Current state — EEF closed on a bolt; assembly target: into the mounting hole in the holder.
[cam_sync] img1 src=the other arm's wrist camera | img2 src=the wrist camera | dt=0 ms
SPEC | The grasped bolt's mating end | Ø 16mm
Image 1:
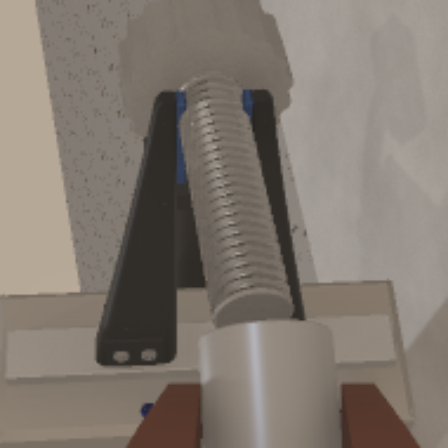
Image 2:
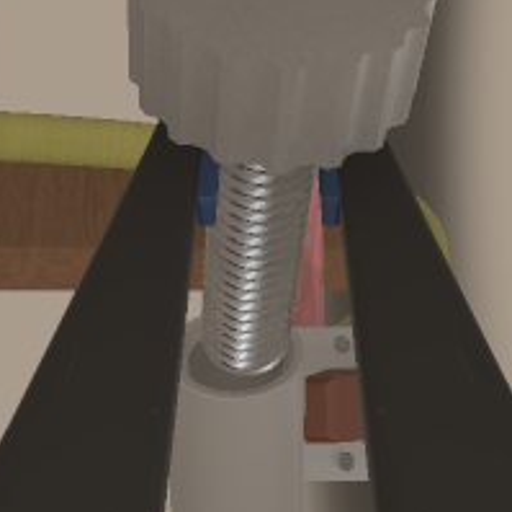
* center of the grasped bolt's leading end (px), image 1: (253, 316)
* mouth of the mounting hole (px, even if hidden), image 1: (265, 336)
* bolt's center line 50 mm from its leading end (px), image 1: (215, 130)
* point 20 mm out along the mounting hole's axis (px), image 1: (258, 233)
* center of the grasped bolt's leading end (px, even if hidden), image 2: (245, 335)
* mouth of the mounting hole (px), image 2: (235, 349)
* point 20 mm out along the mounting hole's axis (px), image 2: (234, 246)
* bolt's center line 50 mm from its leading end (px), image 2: (266, 123)
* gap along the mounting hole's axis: 4.3 mm
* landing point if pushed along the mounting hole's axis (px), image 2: (245, 357)
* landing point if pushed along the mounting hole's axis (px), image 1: (255, 339)
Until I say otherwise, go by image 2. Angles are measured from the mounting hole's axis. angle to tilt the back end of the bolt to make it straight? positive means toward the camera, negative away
-21.2°
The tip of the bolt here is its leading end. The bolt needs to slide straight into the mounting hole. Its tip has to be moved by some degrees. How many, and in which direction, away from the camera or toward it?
21.2 degrees, toward the camera.
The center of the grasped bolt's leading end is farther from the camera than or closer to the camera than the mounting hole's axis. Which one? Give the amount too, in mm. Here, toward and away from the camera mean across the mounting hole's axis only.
closer, 2.2 mm
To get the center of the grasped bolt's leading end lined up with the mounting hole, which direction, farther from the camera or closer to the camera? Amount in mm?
farther, 2.2 mm
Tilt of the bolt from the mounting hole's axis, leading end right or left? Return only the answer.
left
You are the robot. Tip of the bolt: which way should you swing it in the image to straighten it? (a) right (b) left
a
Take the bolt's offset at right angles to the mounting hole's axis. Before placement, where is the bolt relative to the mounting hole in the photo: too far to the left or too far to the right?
It's too far to the right.
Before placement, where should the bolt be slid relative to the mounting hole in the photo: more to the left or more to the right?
It should be slid more to the left.
